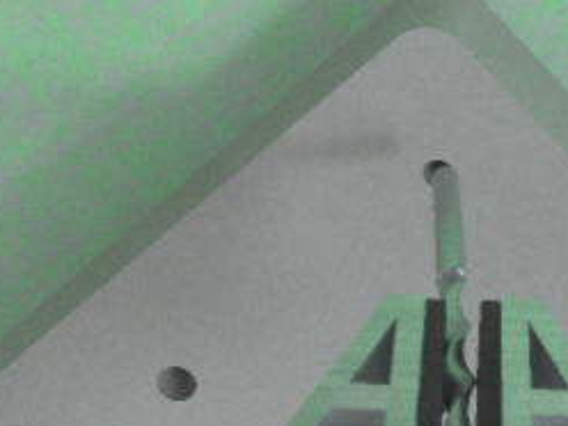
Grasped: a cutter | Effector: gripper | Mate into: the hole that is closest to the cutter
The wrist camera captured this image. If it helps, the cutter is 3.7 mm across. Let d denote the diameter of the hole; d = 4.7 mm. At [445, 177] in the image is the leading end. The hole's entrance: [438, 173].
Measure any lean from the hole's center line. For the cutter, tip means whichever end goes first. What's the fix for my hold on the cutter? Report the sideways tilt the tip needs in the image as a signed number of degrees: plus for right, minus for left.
6.4°

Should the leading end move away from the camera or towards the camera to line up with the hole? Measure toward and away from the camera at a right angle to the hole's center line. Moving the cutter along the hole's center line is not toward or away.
Away

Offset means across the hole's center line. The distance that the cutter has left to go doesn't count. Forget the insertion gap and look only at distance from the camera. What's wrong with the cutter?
Too close to the camera.

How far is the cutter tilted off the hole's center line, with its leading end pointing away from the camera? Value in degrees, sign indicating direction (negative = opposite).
3.1

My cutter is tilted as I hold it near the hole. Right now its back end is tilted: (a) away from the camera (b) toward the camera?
b
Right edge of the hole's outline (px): [453, 176]
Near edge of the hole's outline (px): [440, 160]
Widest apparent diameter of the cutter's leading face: 27 px
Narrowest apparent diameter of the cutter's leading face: 24 px
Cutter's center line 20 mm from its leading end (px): [450, 255]
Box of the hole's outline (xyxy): [422, 159, 453, 187]
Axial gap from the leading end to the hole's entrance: 11.2 mm
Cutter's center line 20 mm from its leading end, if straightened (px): [431, 260]
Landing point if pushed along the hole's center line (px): [452, 139]
